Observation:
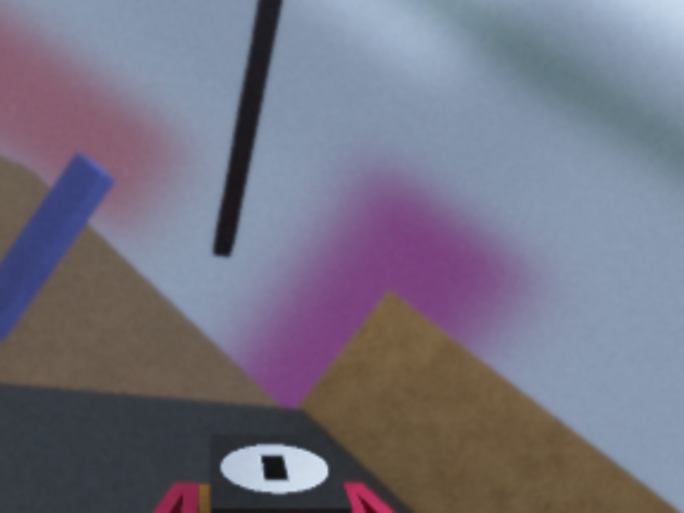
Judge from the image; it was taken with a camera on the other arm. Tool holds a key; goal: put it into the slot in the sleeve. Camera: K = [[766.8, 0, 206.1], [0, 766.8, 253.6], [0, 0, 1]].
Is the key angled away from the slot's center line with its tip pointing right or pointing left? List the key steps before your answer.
Tip at (221, 253)
20 mm back along its center line: (255, 72)
If it were straight, that would be at (221, 66)
The difference has a component of 34.8 px right
At about 9.79 px/mm, that's 34.8 / 9.79 = 3.6 mm
Its back end leans asin(3.6 / 20) = 10° that way, so its tip points left
Final answer: Left
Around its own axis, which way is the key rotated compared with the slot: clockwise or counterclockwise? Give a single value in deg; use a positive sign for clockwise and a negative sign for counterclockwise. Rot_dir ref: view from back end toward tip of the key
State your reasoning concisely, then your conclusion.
Across its tip, its midline runs from (212, 251) to (230, 254)
Matched to the slot, that would run from (212, 251) to (230, 254)
So it's rolled about 0°
Final answer: 0
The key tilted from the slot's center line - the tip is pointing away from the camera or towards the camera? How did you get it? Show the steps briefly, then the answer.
If it were straight, the key would be seen about 80° from end-on
It's seen about 66° from end-on
Its back end leans 80 - 66 = 14° towards the camera, so its tip points away from the camera
Final answer: Away
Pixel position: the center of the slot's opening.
(274, 467)
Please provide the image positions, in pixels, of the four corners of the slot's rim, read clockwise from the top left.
(260, 454), (283, 454), (289, 481), (264, 481)
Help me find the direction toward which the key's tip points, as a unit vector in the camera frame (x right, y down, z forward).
[-0.16, 0.90, 0.41]
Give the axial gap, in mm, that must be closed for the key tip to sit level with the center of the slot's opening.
24.9 mm
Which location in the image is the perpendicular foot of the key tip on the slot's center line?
(277, 253)
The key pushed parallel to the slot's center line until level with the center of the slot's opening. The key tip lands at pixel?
(220, 466)
